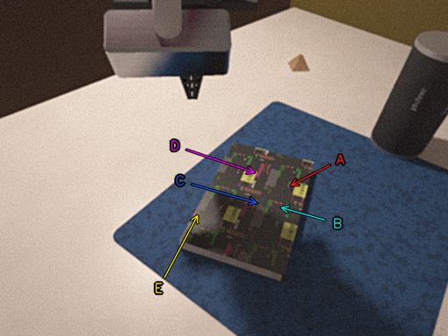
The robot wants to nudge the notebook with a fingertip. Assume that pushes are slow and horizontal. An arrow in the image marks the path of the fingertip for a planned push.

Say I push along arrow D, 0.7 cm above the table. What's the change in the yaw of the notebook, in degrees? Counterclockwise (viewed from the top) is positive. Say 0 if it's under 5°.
-20
